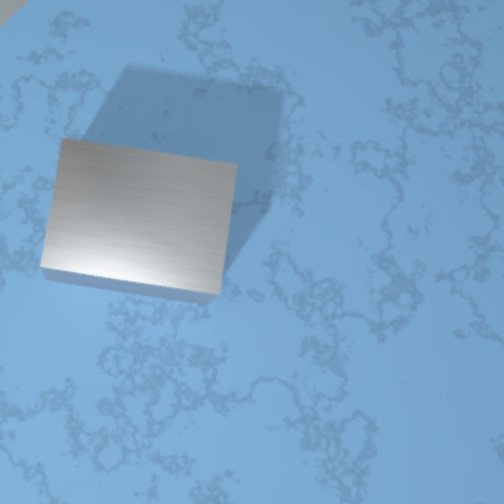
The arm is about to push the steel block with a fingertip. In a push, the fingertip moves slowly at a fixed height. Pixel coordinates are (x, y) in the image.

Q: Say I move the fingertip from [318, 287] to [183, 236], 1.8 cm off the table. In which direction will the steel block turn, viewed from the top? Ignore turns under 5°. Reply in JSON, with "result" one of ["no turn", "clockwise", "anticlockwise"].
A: {"result": "no turn"}
